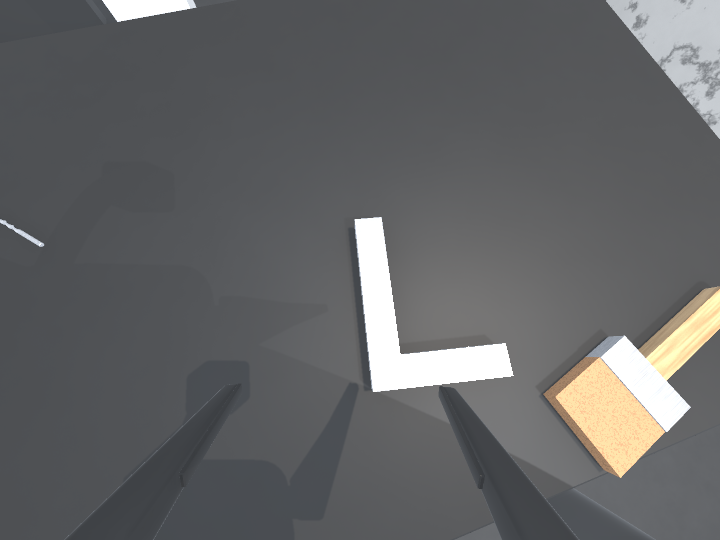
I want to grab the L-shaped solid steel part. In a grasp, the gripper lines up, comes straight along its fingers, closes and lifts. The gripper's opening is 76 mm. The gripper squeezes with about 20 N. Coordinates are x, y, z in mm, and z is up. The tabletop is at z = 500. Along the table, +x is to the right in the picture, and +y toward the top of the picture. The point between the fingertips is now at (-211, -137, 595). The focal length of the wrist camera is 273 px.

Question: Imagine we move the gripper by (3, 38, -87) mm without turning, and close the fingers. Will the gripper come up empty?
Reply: No.

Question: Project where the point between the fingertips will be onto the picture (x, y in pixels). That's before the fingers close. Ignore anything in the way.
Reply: (350, 316)

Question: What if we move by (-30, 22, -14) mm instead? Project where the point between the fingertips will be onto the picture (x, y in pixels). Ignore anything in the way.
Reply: (277, 332)

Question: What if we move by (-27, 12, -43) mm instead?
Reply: (295, 354)

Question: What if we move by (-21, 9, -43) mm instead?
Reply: (306, 361)

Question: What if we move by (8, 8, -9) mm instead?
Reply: (360, 366)
